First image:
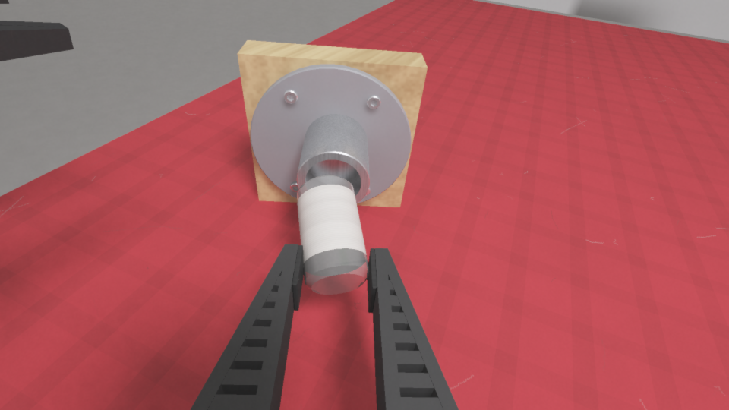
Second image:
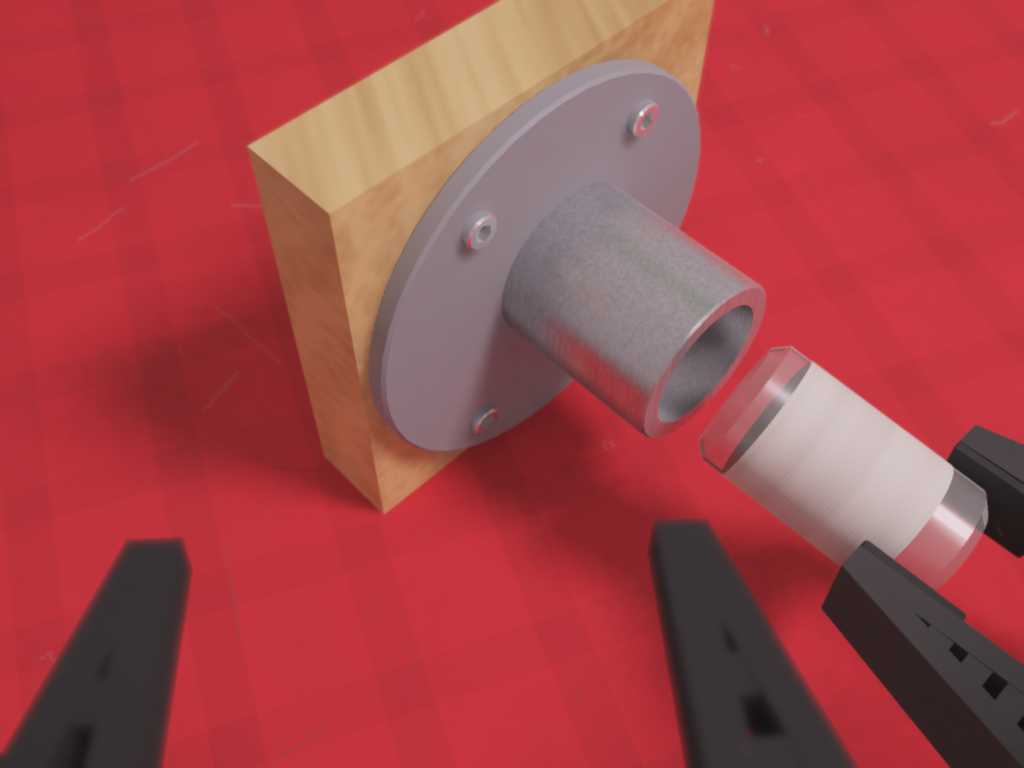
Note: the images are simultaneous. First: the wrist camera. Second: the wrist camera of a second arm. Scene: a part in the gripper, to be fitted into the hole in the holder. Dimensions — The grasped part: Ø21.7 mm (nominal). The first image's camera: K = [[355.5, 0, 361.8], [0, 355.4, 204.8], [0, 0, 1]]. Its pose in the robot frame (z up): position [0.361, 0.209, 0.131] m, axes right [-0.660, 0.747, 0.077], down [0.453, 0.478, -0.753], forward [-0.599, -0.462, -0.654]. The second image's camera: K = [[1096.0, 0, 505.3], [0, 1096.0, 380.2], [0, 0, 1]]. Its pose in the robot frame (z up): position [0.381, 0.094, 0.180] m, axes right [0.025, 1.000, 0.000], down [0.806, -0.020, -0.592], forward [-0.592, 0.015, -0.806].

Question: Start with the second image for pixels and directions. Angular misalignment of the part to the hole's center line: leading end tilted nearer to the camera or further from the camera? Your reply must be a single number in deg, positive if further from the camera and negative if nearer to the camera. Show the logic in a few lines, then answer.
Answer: If it were straight, the part would be seen about 74° from end-on
It's seen about 93° from end-on
Its tail end leans 93 - 74 = 19° further from the camera, so its leading end points nearer to the camera
Final answer: -19

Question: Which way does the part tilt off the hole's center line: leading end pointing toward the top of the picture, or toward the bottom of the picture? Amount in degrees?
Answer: 0 degrees

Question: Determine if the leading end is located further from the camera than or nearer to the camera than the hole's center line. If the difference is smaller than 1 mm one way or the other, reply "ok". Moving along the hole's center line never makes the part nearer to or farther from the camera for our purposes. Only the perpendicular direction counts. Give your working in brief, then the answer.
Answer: The second image: leading end at (734, 394), hole at (706, 365)
The first image: leading end at (324, 189), hole at (333, 183)
Let g be the gap along the axis, d the offset away from the second image's camera, and s the offset downward in the second image
s ≈ 1.0 mm
In the second image it looks 6.1 mm out along the axis: 0.95 g + 0.3 d = 6.1
In the first image it looks -3.0 mm across the axis (right is positive): 0.59 d - 0.8 s = -3.0
Solving: g = 7.6 mm, d = -3.7 mm
Final answer: nearer

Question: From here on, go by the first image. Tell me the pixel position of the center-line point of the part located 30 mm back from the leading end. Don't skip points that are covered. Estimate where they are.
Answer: (335, 260)

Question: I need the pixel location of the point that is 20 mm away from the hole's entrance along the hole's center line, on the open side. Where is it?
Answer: (330, 216)

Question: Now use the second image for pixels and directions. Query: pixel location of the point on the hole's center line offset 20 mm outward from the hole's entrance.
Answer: (808, 441)

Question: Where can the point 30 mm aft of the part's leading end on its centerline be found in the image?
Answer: (897, 517)

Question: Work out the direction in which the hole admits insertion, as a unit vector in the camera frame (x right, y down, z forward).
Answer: [-0.69, -0.58, 0.43]

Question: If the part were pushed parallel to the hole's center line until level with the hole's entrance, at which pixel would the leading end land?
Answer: (696, 365)

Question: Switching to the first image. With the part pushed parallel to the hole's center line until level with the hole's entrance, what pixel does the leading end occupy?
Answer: (326, 177)

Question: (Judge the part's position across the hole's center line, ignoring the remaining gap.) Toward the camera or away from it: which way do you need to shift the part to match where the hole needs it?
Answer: Away

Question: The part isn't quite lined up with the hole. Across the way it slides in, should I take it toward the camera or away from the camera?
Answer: away
